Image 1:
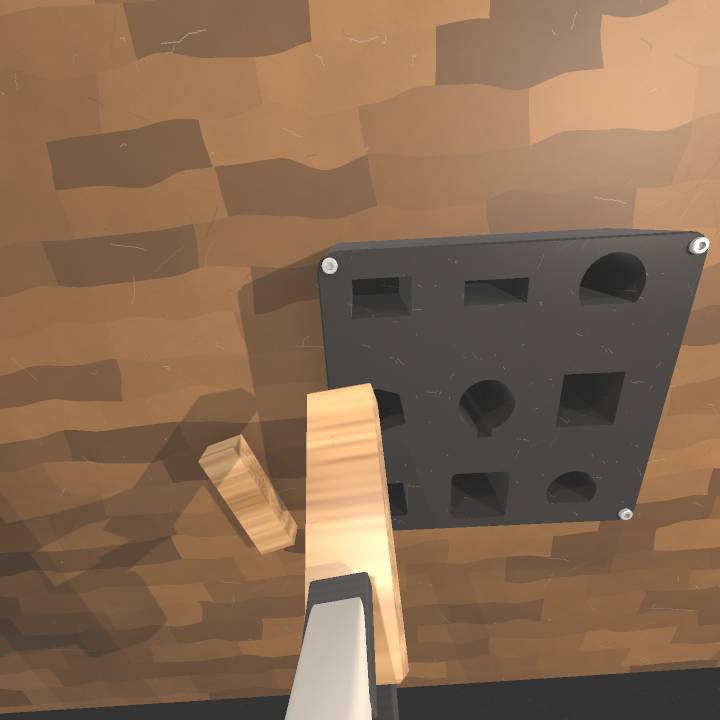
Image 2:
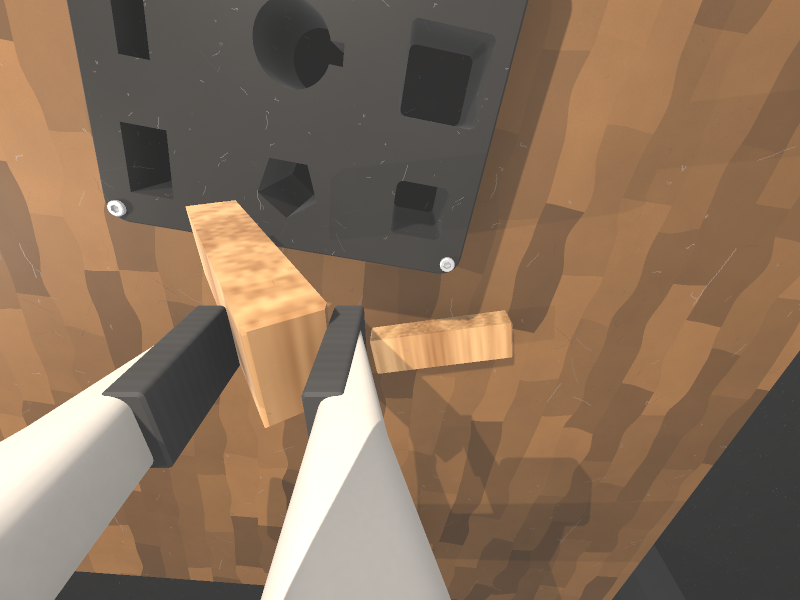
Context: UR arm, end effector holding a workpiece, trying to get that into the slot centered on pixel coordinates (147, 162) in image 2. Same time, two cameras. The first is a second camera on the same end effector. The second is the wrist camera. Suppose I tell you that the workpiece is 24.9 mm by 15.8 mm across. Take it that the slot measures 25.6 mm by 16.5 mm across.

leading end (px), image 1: (343, 396)
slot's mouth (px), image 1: (381, 298)
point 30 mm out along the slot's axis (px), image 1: (386, 316)
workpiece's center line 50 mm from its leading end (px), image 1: (351, 533)
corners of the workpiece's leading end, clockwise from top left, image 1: (309, 393), (368, 382), (374, 400), (320, 409)
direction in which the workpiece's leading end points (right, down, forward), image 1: [-0.08, -0.81, 0.58]
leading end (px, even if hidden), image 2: (219, 236)
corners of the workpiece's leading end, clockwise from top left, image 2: (188, 207), (232, 202), (246, 261), (206, 269)
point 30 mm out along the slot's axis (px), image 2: (87, 173)
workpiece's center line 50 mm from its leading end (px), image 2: (252, 293)
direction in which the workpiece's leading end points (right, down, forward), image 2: [-0.54, -0.43, 0.72]
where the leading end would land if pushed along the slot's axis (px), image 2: (241, 222)
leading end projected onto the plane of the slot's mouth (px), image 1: (344, 376)
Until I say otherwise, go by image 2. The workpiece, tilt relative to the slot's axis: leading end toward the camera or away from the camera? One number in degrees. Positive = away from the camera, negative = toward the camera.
30.7
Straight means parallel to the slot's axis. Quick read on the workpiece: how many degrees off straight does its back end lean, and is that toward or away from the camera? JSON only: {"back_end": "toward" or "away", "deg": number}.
{"back_end": "toward", "deg": 30.7}
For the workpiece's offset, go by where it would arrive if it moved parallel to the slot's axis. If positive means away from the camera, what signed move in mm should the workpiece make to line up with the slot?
+22.2 mm
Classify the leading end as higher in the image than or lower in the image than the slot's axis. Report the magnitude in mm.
lower, 32.0 mm
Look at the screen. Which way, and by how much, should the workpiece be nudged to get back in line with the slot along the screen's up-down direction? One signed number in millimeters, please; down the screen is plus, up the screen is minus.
-32.0 mm
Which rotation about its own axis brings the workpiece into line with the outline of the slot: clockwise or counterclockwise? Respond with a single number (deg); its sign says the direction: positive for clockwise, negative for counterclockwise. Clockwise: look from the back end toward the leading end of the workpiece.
10.2
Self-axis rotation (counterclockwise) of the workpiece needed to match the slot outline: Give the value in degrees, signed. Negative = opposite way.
-10.2
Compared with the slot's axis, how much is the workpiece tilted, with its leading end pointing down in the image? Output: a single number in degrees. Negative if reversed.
-13.0
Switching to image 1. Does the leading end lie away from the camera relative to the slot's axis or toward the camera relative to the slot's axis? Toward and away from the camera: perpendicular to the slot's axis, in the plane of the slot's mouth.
away
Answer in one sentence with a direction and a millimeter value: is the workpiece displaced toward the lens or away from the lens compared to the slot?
It is displaced 34.9 mm away from the lens.
